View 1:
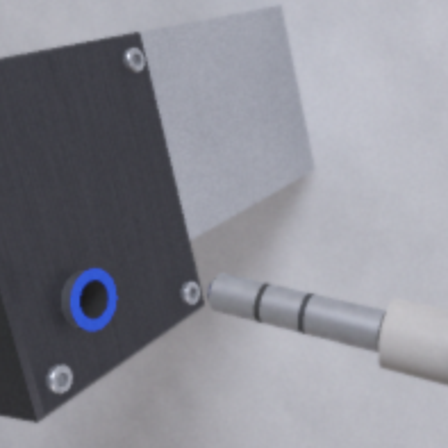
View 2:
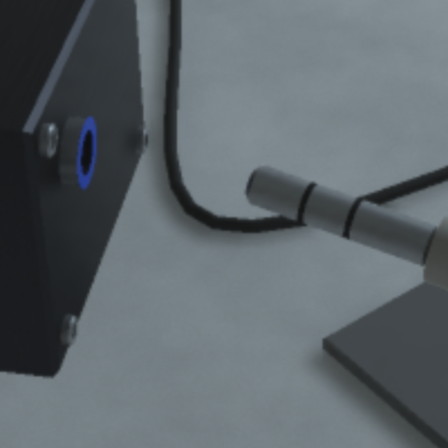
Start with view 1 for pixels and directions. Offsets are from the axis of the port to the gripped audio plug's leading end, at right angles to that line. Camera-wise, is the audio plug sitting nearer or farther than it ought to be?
farther
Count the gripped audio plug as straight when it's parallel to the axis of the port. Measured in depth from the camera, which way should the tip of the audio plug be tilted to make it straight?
Away from the camera
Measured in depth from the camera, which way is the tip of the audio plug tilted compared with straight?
Toward the camera
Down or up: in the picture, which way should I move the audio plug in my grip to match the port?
down
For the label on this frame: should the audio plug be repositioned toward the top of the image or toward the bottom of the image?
Bottom
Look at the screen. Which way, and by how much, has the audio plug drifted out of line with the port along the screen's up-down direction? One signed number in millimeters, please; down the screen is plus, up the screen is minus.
-2.1 mm
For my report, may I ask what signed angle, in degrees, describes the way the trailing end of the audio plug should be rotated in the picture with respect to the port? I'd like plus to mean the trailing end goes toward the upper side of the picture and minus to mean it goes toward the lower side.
+11°
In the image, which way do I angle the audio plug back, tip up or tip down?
Tip down
